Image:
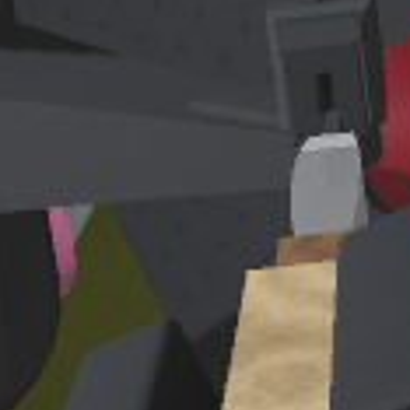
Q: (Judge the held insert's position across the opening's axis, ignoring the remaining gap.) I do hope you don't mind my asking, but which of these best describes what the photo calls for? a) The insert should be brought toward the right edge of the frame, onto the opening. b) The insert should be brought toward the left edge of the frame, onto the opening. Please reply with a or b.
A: b
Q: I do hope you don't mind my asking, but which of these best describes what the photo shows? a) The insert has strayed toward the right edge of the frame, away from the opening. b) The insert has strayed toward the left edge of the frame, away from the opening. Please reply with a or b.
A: a
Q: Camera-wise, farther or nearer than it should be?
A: Farther
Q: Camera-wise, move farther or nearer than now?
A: Nearer
